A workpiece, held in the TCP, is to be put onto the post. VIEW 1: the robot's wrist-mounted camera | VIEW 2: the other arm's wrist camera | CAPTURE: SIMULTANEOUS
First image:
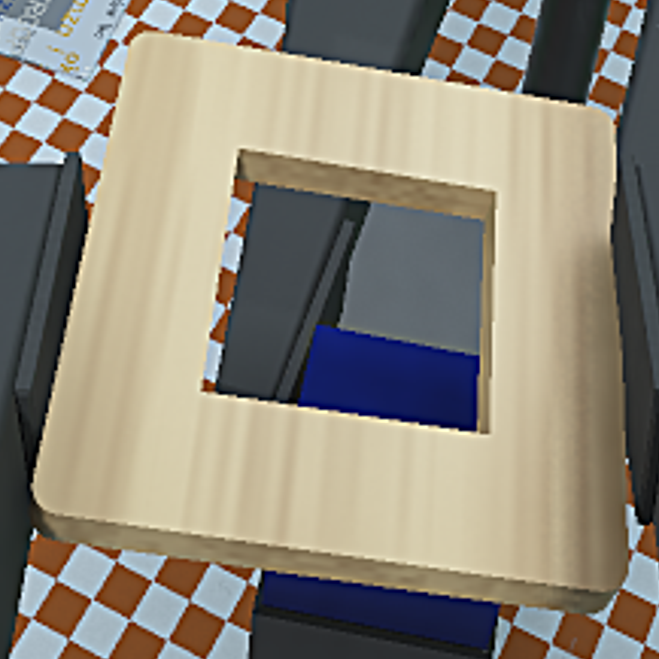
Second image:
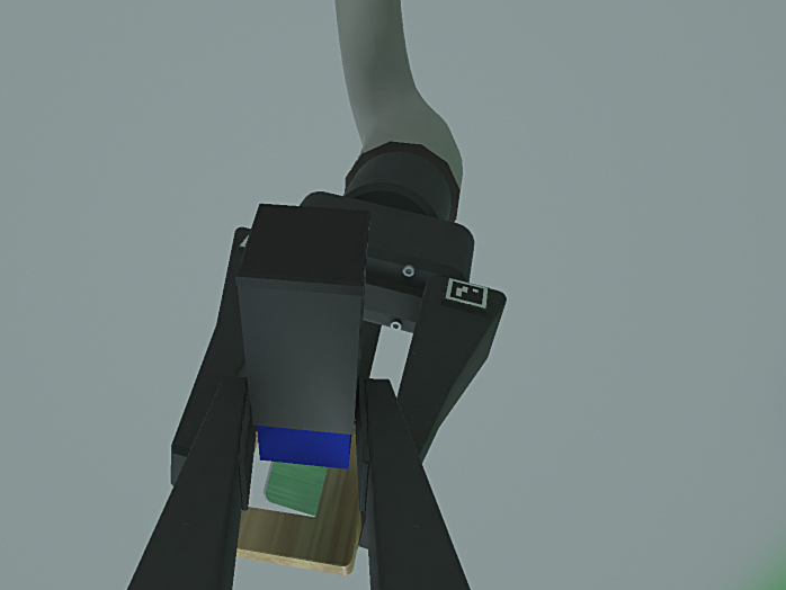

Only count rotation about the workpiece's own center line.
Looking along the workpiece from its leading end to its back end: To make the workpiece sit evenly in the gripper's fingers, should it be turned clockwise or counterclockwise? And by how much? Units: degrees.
clockwise, 4°
